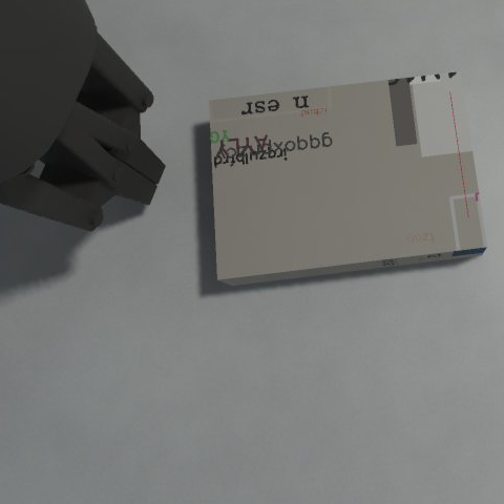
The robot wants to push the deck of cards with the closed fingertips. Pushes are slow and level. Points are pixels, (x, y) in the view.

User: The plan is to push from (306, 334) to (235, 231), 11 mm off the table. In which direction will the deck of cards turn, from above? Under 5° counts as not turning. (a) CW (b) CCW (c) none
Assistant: a
